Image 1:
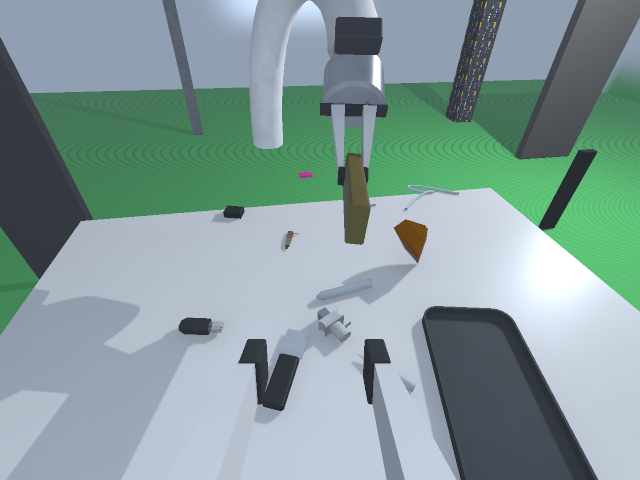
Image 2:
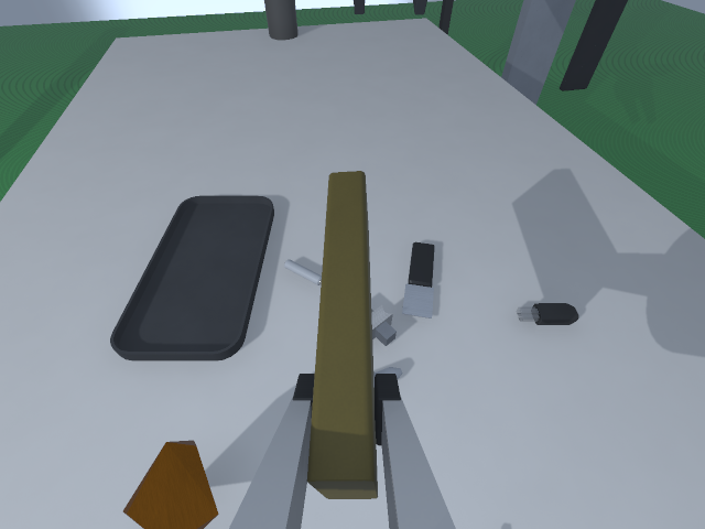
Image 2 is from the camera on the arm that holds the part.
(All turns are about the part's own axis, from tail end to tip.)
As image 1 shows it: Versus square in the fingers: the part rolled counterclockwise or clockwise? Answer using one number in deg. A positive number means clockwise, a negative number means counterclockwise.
4

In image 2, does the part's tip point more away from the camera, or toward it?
Away

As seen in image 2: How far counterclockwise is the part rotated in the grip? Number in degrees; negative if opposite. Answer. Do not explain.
4

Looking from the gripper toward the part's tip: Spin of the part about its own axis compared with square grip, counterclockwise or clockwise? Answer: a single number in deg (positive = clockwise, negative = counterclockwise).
-4

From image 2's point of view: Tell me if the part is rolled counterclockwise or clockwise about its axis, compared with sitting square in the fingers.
Counterclockwise
